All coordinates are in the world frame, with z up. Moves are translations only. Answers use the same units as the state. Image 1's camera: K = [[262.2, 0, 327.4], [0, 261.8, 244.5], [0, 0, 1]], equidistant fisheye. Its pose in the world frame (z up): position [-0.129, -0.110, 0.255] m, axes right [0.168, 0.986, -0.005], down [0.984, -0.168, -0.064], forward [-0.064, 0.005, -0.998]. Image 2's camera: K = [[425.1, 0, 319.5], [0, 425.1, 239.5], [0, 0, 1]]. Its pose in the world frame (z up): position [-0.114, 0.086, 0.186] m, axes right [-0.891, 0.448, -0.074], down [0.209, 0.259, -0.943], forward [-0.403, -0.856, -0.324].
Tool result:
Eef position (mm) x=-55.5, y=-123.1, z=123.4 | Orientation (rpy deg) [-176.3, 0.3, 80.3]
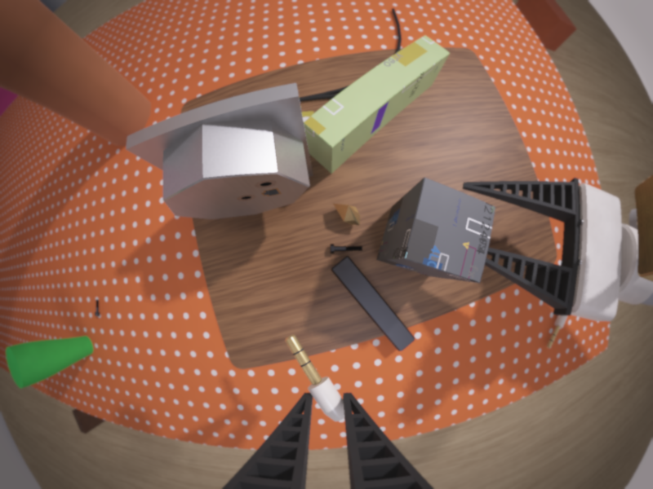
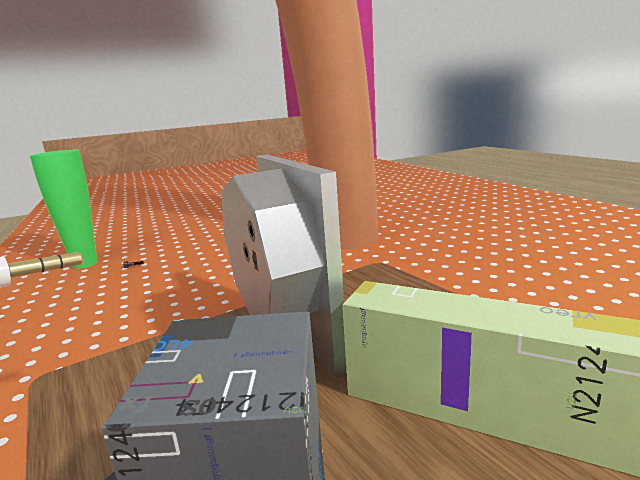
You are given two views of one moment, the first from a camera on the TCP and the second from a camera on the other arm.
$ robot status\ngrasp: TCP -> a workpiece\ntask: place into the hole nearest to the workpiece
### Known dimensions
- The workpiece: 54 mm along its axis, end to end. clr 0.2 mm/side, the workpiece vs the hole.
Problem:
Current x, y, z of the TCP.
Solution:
x=-55.5, y=-123.1, z=123.4
